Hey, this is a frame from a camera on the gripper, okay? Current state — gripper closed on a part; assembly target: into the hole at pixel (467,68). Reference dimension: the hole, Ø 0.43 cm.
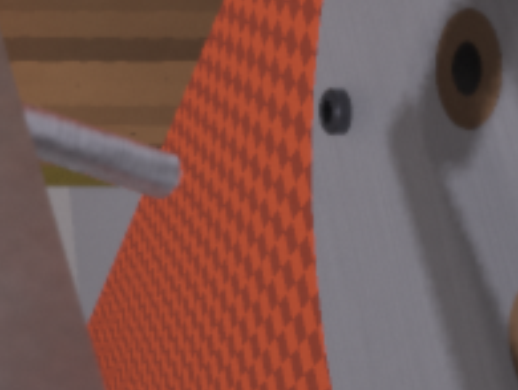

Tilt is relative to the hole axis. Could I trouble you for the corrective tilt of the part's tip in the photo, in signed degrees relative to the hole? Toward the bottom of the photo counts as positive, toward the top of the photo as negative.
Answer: -17°

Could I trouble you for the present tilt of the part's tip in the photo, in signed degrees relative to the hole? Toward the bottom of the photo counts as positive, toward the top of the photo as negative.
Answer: +17°

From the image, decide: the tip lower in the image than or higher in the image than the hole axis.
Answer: Lower

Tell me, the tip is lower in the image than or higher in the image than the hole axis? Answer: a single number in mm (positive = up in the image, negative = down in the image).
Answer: -8.9

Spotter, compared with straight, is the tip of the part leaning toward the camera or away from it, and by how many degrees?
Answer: Away from the camera, 17°

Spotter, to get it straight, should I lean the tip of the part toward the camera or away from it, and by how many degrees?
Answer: Toward the camera, 17°

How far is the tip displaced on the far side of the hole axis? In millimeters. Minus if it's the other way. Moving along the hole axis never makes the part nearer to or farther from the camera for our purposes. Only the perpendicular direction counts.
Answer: 6.6

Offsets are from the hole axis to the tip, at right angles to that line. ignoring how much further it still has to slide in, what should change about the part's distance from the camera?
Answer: make it closer
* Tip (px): (171, 178)
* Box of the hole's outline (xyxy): [452, 41, 482, 96]
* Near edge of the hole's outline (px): (482, 67)
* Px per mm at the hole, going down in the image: 12.9
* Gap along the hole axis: 21.4 mm
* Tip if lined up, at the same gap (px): (191, 67)
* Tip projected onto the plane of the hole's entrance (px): (427, 179)
